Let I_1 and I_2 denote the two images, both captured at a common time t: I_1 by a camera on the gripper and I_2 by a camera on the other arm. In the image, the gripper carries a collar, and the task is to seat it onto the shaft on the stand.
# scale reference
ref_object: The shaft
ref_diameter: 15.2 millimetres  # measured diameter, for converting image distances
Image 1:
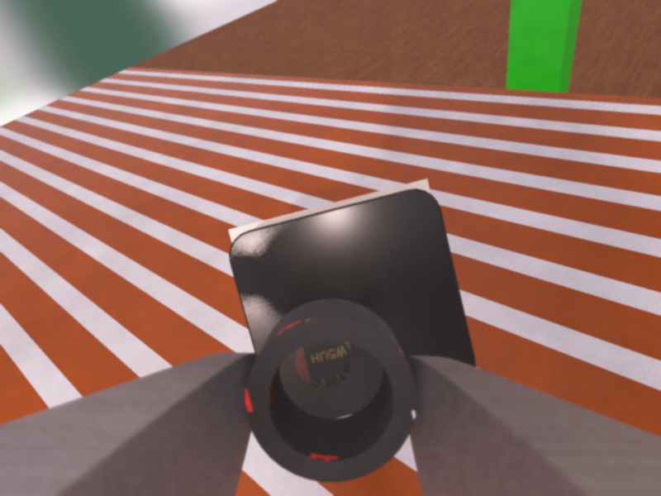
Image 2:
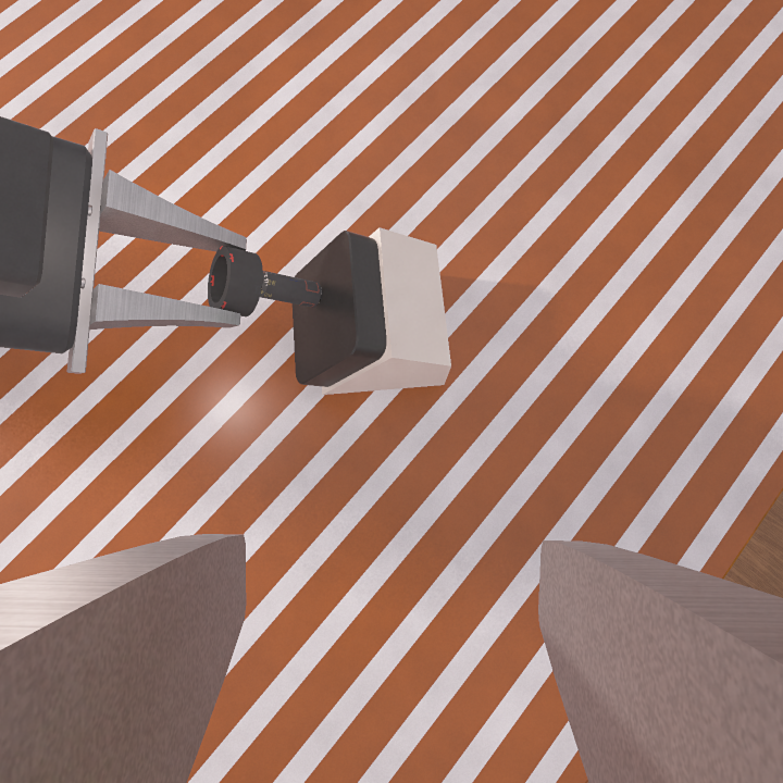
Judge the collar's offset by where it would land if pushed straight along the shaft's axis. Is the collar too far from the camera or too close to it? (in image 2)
Too close to the camera, by 1 mm.

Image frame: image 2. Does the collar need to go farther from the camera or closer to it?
Farther from the camera, by 1 mm.

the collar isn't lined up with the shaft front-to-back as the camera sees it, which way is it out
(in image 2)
forward, toward the camera

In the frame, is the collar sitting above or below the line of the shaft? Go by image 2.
Below
